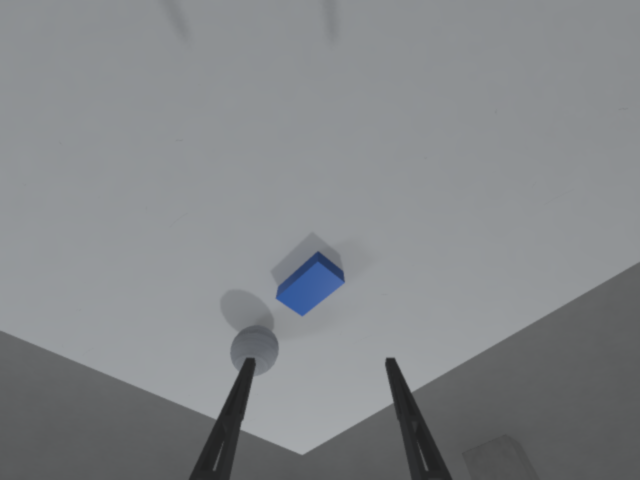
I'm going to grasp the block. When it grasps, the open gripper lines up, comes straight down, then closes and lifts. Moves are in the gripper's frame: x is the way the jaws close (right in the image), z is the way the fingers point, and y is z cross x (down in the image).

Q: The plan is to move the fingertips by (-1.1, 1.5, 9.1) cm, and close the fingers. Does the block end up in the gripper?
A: No.

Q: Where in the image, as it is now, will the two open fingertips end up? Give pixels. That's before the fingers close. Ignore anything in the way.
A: (266, 270) and (344, 270)
